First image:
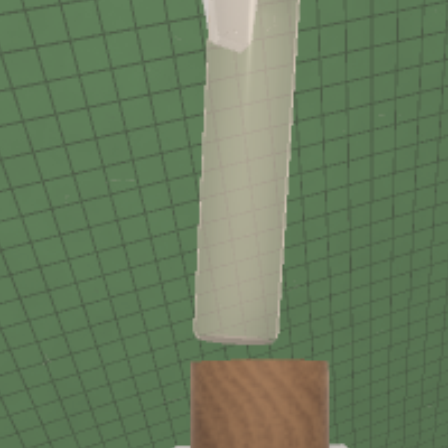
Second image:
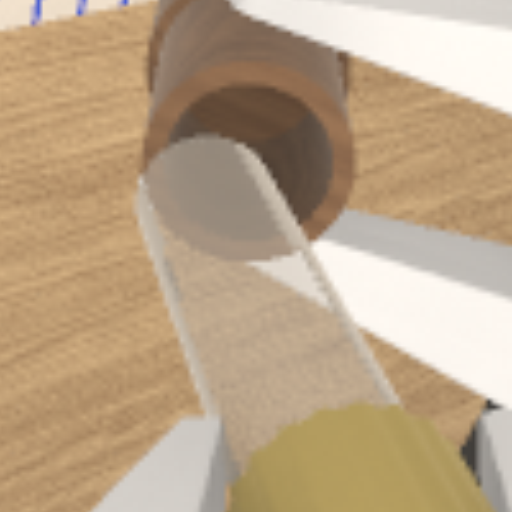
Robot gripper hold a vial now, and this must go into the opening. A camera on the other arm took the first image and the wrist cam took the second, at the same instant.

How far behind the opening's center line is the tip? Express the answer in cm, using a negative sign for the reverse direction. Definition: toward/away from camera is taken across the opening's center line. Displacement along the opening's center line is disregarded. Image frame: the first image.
+0.34
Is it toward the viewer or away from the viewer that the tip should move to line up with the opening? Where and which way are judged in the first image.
Toward
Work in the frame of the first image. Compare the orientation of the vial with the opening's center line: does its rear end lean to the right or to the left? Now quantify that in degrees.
Right, 4°
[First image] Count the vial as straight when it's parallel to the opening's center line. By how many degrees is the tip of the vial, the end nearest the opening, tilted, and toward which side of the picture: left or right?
4° to the left
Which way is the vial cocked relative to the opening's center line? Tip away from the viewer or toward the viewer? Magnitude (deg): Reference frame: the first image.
Away, 10°
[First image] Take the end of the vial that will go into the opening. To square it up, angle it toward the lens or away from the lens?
Toward the lens
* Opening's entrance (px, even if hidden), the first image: [259, 362]
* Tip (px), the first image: [235, 339]
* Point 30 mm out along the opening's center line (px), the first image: [258, 178]
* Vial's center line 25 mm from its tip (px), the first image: [244, 185]
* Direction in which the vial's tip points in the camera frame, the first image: [-0.07, 0.99, 0.13]
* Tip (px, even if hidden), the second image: [203, 197]
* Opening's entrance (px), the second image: [249, 164]
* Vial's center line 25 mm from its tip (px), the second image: [250, 301]
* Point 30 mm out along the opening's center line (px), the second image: [249, 281]
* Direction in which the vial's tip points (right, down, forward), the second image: [-0.28, -0.37, 0.89]
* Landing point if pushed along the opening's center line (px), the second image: [204, 183]
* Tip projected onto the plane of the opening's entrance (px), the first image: [235, 363]
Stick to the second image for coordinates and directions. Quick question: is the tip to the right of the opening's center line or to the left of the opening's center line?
Left
